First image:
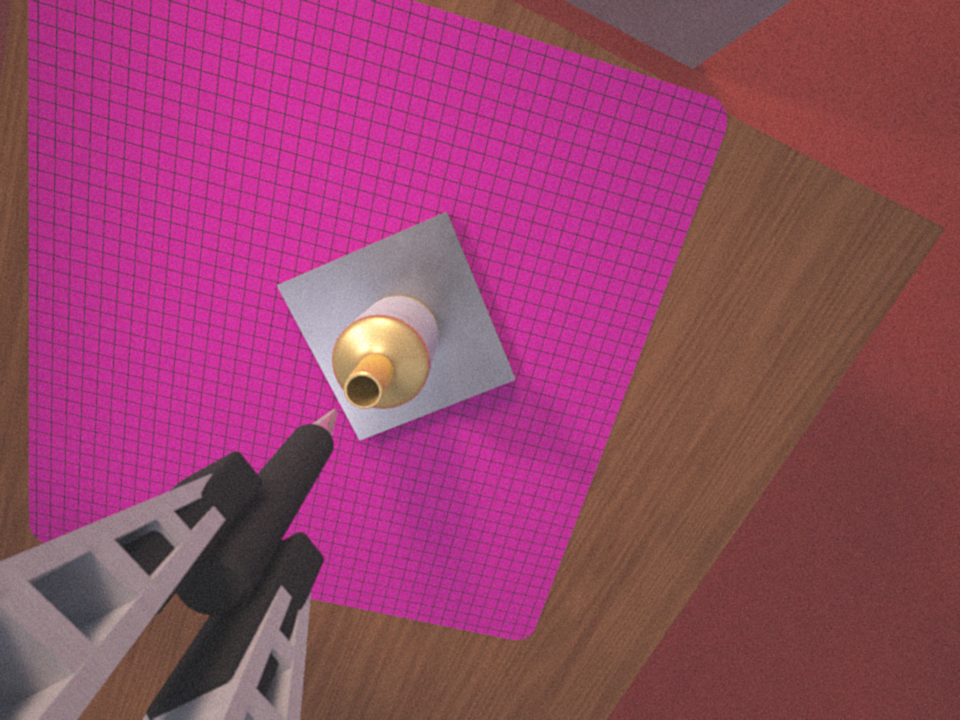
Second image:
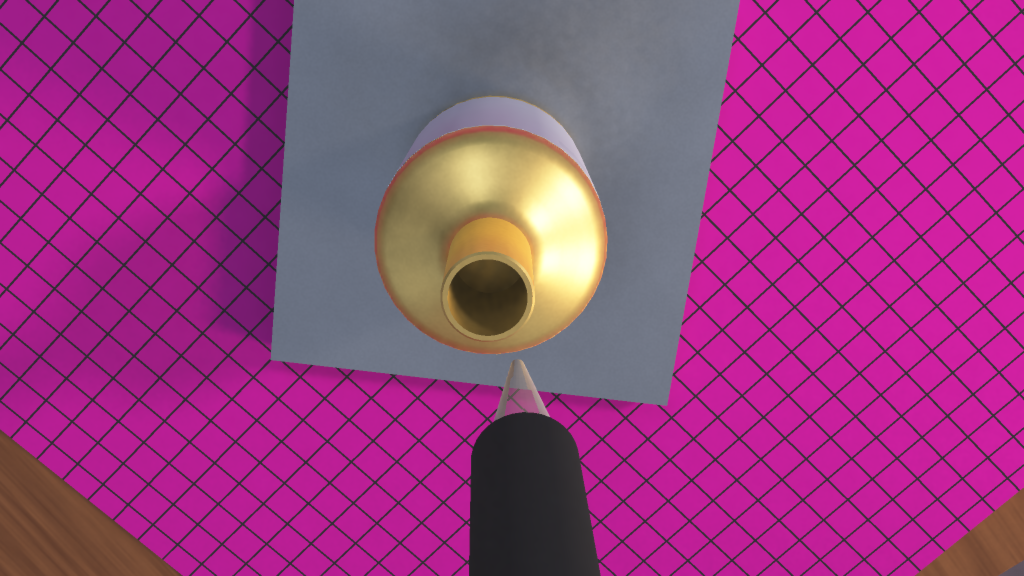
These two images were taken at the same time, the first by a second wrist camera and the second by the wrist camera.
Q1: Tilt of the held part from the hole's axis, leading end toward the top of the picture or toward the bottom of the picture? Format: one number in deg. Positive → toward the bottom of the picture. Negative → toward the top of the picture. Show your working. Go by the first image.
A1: Leading end at (334, 412)
50 mm back along its center line: (284, 483)
If it were straight, that would be at (275, 493)
The difference has a component of 9.7 px toward the top of the picture
At about 3.7 px/mm, that's 9.7 / 3.7 = 2.6 mm
Its back end leans asin(2.6 / 50) = 3° that way, so its leading end points toward the bottom of the picture
Final answer: 3

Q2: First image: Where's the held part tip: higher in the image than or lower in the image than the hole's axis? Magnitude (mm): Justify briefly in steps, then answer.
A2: Leading end at (334, 412), hole at (362, 391)
Gap along the axis ≈ 31.9 mm
Pushed straight in, it lands at (357, 381)
Its miss has a component of 9.8 px toward the top of the picture
Scale that way ≈ 2.3 px/mm
Offset = 9.8 / 2.3 = 4.3 mm
Final answer: higher, 4.3 mm

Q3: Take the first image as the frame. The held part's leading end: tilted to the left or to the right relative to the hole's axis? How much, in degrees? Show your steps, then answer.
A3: Leading end at (334, 412)
50 mm back along its center line: (284, 483)
If it were straight, that would be at (275, 493)
The difference has a component of 9.8 px to the right
At about 4.18 px/mm, that's 9.8 / 4.18 = 2.3 mm
Its back end leans asin(2.3 / 50) = 3° that way, so its leading end points to the left
Final answer: left, 3 degrees

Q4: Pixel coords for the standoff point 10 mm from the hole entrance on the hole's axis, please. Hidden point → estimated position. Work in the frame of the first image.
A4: (357, 400)

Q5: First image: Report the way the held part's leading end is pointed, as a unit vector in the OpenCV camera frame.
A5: [-0.06, -0.23, 0.97]

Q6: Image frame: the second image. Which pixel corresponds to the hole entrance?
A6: (487, 298)

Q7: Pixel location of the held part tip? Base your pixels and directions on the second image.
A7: (517, 365)

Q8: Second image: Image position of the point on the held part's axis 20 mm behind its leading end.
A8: (522, 432)

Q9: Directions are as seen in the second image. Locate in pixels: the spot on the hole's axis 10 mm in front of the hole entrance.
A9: (486, 315)

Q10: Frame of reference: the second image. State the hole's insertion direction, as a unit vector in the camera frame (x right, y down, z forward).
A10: [-0.01, -0.28, 0.96]

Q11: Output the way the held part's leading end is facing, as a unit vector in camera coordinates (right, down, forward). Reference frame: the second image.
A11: [-0.03, -0.34, 0.94]

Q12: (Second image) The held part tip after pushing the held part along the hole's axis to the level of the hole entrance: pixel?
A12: (515, 299)
